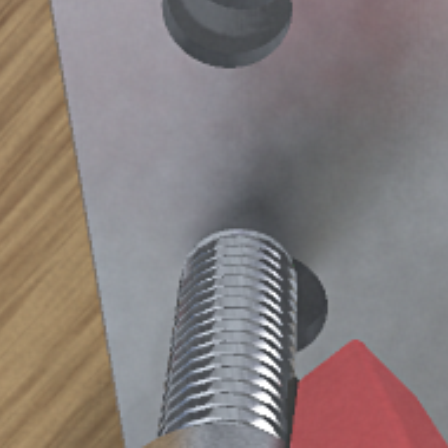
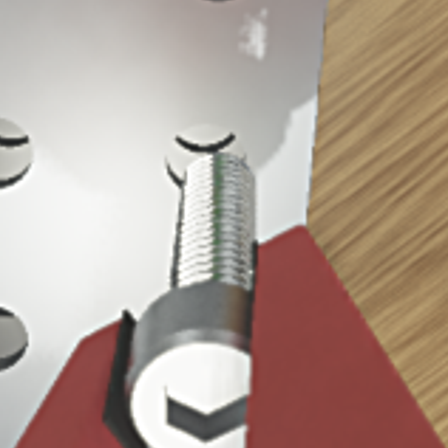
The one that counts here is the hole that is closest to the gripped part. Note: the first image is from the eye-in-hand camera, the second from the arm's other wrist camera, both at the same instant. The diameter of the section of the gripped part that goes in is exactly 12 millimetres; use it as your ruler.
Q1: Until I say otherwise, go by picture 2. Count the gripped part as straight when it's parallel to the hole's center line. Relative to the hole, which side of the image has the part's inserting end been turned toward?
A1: Right
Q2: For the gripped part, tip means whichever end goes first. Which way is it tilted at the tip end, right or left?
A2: right
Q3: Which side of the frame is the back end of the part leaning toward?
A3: Left
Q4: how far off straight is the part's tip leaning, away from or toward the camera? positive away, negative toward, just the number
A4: -2°
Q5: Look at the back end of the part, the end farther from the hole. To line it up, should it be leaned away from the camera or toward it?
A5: Toward it
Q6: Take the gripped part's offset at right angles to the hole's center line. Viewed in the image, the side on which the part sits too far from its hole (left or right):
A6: Right
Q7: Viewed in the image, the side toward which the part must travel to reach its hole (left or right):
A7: Left
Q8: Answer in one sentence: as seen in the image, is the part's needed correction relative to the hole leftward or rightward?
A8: Its needed correction is leftward.
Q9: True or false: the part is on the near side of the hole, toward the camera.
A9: False
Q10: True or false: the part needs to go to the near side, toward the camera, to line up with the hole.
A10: True
